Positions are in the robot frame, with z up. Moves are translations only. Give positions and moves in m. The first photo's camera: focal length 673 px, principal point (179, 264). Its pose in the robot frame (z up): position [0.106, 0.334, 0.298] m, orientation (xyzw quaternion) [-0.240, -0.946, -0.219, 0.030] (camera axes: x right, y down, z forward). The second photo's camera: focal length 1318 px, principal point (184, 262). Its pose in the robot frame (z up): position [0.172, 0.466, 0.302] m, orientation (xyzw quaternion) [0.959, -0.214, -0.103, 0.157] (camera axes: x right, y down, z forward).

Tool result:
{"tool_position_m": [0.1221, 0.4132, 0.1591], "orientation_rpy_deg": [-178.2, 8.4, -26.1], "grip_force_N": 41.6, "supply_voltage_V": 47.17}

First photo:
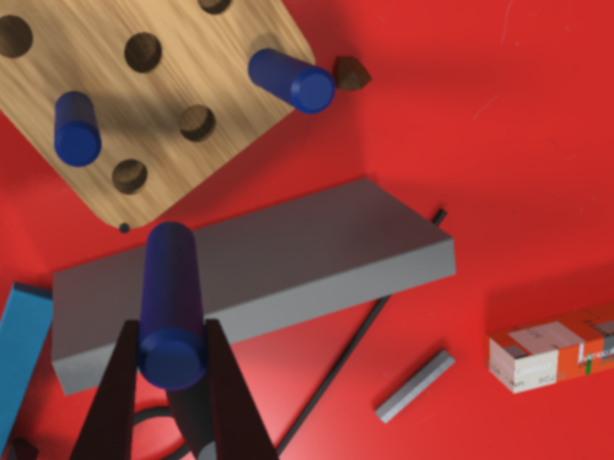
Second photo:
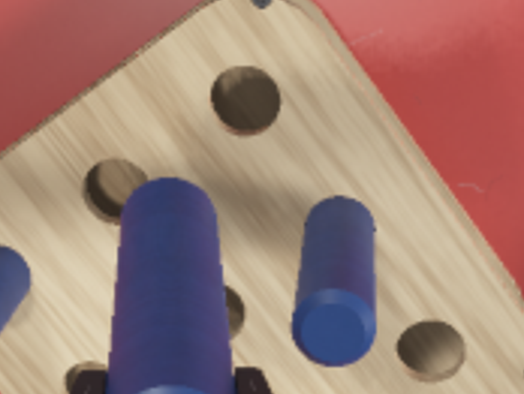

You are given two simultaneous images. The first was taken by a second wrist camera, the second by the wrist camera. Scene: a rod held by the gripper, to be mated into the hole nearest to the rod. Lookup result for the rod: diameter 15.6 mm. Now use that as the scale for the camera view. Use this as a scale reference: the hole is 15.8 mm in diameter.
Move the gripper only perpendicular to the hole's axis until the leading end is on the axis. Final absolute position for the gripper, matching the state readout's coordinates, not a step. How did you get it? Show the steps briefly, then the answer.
Now at [0.1221, 0.4132, 0.1591]
Move by [0.0053, -0.0014, 0.0000]
x: 0.1221 + 0.0053 = 0.1274
y: 0.4132 - 0.0014 = 0.4118
z: 0.1591 + 0.0000 = 0.1591
So: [0.1274, 0.4118, 0.1591]

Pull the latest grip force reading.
41.6 N
